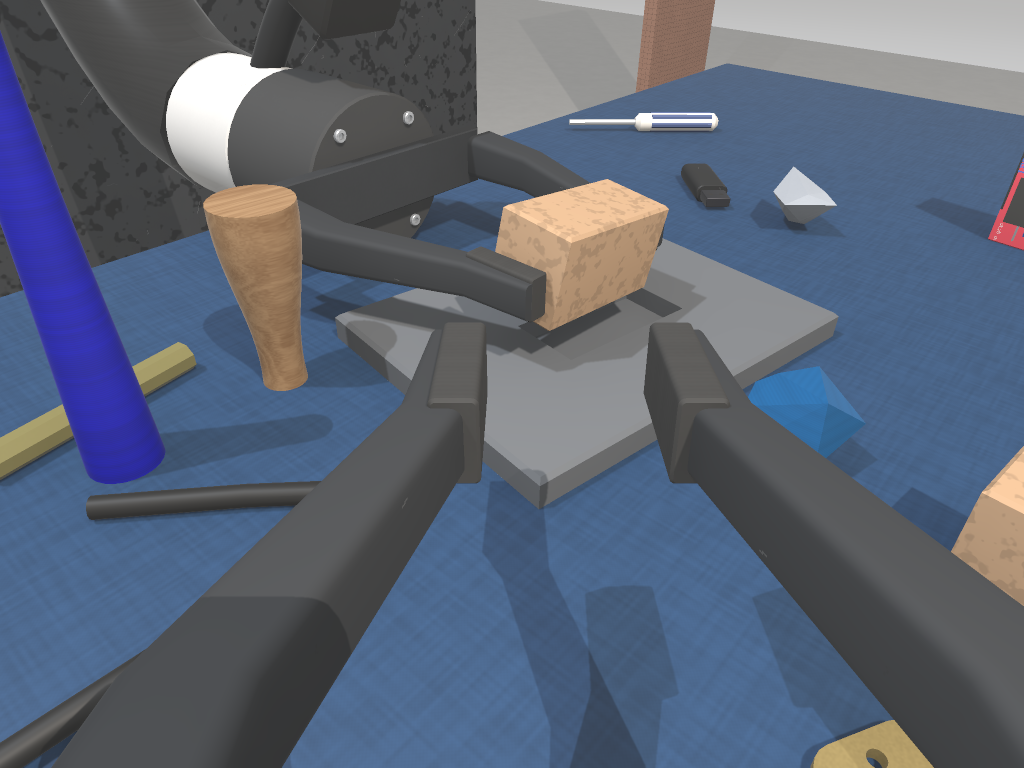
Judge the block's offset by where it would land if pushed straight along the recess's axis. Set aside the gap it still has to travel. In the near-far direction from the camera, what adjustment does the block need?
Move it farther from the camera.
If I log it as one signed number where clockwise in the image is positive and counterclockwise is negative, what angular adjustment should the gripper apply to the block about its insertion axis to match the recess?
9°
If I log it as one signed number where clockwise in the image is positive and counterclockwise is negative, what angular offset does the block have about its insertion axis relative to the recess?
-9°
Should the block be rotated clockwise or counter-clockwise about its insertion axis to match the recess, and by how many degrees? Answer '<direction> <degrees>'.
clockwise 9
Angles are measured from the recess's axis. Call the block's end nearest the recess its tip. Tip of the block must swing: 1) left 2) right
2
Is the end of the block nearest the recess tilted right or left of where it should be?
left
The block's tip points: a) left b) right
a
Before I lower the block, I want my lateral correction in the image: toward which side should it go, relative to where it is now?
The right.
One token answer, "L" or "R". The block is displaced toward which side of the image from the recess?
L
